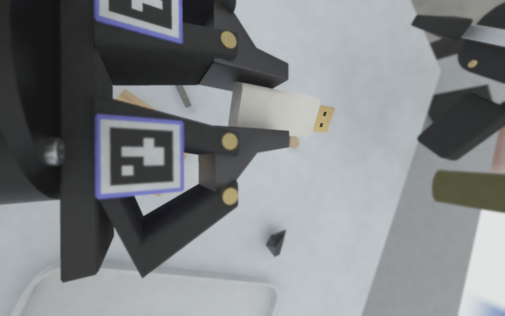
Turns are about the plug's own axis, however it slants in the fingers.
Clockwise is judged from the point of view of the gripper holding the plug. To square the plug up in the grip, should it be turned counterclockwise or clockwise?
Counterclockwise
